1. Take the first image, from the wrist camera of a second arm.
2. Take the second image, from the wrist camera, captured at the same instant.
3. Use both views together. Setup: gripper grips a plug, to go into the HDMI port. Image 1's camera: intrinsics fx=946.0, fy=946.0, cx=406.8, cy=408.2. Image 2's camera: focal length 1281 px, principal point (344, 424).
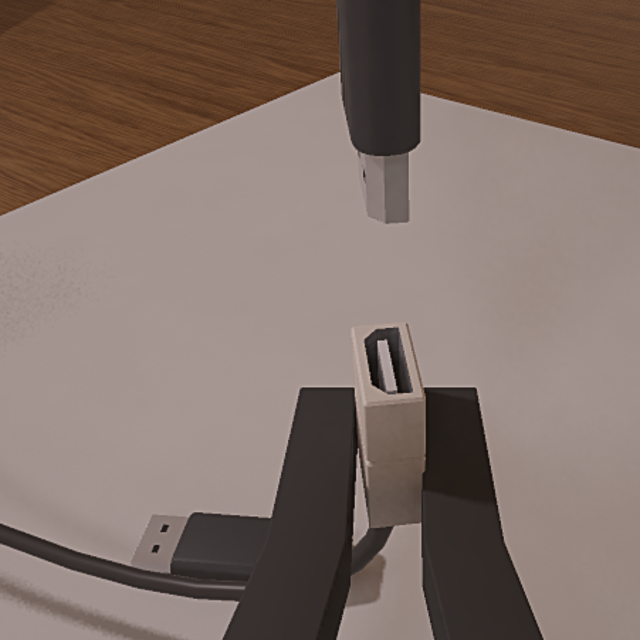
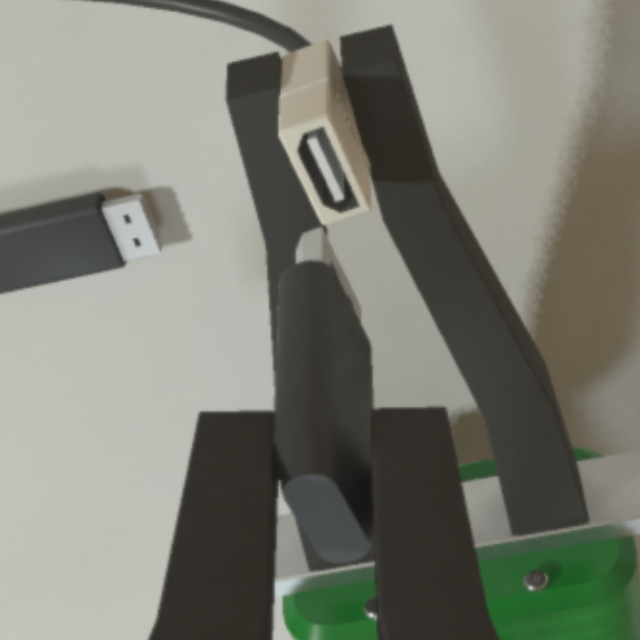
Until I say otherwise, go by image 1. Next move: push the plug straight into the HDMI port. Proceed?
Yes. It's lined up and straight, so slide it straight in.
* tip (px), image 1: (382, 195)
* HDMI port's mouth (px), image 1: (386, 360)
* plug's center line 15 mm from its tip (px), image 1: (378, 68)
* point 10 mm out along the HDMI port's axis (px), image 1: (384, 297)
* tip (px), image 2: (326, 271)
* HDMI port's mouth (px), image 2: (326, 173)
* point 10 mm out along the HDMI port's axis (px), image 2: (326, 211)
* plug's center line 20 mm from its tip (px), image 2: (326, 369)
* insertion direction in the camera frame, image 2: [-0.01, -0.69, 0.73]
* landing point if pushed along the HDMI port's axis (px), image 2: (326, 173)
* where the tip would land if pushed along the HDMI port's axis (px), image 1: (386, 360)
